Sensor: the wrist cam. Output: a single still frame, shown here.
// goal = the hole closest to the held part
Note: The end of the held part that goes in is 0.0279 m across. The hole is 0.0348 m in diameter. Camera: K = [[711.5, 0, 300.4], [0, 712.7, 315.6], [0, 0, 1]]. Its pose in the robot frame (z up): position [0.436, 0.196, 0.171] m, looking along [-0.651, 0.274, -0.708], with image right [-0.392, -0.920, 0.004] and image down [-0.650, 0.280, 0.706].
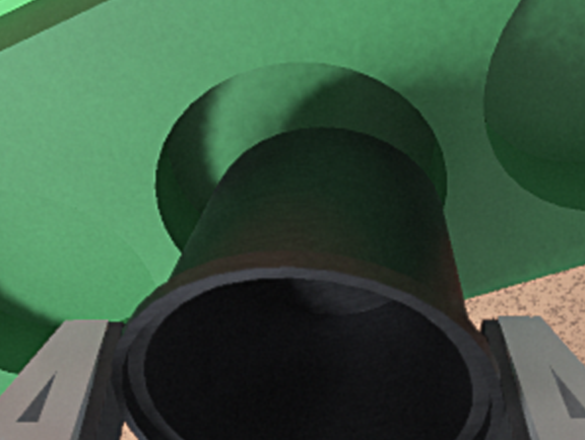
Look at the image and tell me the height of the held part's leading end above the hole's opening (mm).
3.0

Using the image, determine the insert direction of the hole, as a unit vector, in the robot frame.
[0.00, 0.00, -1.00]

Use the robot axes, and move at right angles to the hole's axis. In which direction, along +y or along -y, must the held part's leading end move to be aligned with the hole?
+y

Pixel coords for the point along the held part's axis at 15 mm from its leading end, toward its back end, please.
(315, 320)

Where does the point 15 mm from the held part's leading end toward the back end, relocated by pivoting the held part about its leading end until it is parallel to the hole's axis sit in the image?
(330, 321)

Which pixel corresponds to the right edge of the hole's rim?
(446, 196)

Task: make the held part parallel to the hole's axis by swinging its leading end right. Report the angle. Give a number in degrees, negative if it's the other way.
-6

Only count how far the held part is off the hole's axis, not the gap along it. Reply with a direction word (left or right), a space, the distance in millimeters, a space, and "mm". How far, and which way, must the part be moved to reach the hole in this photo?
left 2.9 mm

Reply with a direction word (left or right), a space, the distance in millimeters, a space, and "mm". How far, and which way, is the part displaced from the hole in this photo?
right 2.9 mm

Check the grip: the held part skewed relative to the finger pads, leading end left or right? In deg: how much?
6 deg right

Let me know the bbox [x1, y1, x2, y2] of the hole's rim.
[156, 62, 446, 305]

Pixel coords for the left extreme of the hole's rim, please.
(157, 205)

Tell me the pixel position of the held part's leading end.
(326, 231)

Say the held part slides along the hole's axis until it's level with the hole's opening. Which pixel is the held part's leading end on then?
(325, 216)

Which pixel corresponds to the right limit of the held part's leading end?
(444, 235)

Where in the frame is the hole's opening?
(301, 201)

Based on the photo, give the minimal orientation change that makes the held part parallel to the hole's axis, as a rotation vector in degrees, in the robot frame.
[6, -2, 0]

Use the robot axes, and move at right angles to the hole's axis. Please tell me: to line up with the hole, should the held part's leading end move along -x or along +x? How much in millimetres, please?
3.3 mm +x

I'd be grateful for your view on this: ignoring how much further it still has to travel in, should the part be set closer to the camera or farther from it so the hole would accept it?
closer

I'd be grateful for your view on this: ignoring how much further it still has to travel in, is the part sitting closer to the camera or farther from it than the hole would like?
farther

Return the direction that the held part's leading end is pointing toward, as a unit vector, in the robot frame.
[-0.04, -0.10, -0.99]
